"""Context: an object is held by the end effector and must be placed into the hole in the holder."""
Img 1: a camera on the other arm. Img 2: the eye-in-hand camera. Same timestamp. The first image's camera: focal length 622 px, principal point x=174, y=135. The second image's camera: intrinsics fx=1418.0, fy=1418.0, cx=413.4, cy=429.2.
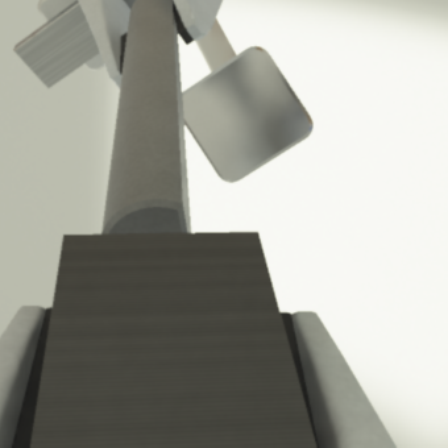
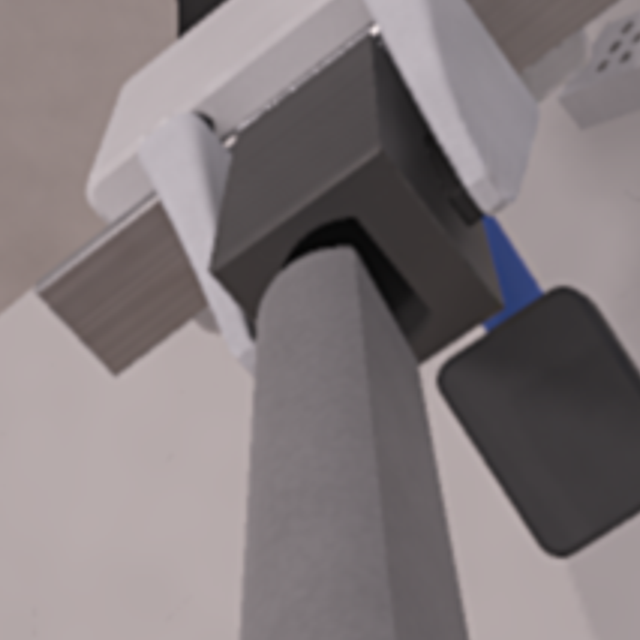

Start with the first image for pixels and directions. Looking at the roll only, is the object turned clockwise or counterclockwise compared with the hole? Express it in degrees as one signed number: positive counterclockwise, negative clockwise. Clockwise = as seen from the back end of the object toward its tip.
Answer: -9.1
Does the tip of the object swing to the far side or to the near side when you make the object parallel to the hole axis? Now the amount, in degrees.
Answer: Far side, 0.1°
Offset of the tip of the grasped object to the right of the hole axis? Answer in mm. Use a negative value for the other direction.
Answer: -0.2
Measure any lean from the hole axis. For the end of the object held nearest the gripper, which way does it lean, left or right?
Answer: right
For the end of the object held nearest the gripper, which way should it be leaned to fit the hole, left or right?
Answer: left
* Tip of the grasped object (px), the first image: x=157, y=248
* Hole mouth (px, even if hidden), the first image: x=160, y=301
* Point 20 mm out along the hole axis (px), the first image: x=156, y=207
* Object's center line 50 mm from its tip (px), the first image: x=158, y=97
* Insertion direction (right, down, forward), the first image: [0.05, 0.50, -0.86]
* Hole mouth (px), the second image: x=358, y=291
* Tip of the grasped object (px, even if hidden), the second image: x=343, y=326
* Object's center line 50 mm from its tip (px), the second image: x=365, y=619
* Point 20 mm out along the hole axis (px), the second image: x=360, y=374
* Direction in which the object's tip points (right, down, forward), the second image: [-0.08, -0.46, 0.88]
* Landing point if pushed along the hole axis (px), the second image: x=342, y=273
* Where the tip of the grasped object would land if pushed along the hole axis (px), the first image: x=160, y=317
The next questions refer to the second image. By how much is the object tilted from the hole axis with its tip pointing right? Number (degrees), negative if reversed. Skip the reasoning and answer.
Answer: -1.6
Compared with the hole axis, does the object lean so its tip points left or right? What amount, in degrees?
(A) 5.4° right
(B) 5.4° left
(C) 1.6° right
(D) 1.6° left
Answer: D
